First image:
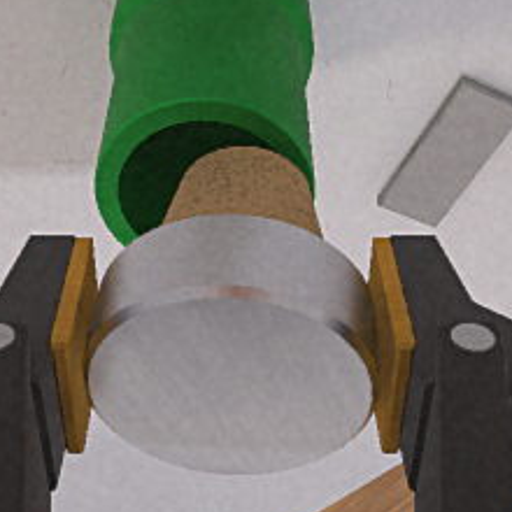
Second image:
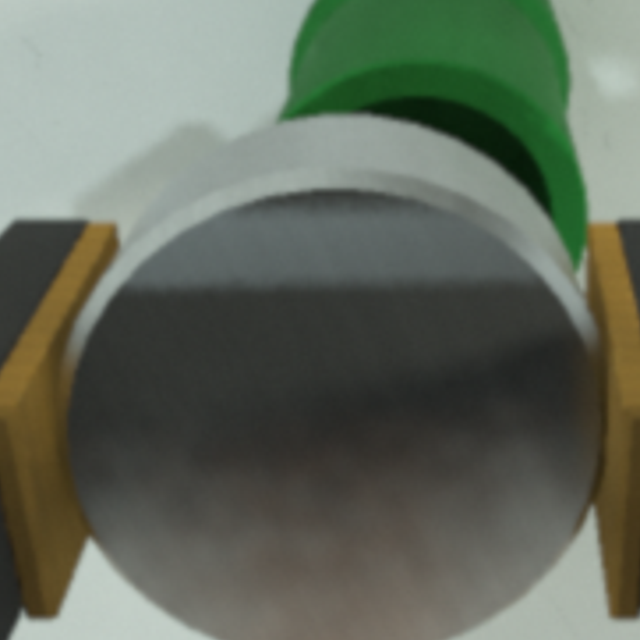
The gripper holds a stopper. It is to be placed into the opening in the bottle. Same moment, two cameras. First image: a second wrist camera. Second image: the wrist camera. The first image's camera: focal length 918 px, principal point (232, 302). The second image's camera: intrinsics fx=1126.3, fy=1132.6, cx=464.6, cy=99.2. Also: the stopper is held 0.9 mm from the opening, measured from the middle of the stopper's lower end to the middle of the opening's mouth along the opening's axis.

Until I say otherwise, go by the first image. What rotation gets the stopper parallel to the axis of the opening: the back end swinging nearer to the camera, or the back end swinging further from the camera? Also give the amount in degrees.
nearer, 3°

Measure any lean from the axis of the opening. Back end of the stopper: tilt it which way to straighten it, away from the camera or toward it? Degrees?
Toward the camera, 3°

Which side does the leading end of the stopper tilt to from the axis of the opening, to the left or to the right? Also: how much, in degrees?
right, 3°

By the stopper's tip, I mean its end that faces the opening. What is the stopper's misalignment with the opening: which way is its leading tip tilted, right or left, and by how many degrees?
Right, 3 degrees
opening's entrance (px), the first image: (204, 196)
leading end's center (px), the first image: (244, 200)
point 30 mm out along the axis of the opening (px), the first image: (198, 338)
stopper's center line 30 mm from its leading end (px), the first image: (232, 353)
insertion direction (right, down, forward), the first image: [0.01, -0.68, 0.73]
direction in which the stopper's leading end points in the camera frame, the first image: [0.06, -0.72, 0.69]
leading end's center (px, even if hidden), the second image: (356, 227)
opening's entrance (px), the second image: (418, 224)
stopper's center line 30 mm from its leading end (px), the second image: (342, 386)
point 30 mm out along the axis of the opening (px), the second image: (404, 400)
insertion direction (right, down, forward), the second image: [-0.01, -0.31, 0.95]
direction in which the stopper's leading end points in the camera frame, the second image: [-0.06, -0.26, 0.96]
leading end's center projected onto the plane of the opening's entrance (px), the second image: (357, 223)
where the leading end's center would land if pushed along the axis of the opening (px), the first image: (244, 196)
